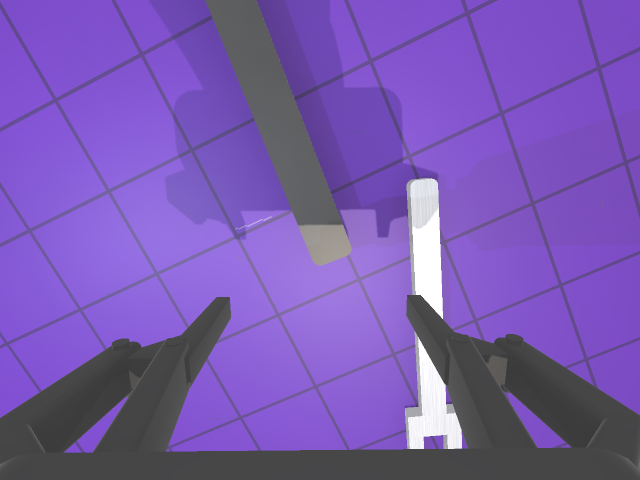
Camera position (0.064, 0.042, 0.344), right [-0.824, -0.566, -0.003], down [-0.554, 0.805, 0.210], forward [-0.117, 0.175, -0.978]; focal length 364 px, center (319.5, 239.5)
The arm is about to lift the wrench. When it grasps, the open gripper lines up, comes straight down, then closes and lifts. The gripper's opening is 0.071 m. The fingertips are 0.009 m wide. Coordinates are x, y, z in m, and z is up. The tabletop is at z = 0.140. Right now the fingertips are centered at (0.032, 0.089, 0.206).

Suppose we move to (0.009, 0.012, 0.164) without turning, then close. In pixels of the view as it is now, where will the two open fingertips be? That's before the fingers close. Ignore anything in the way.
(374, 177) and (520, 175)

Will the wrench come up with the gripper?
No
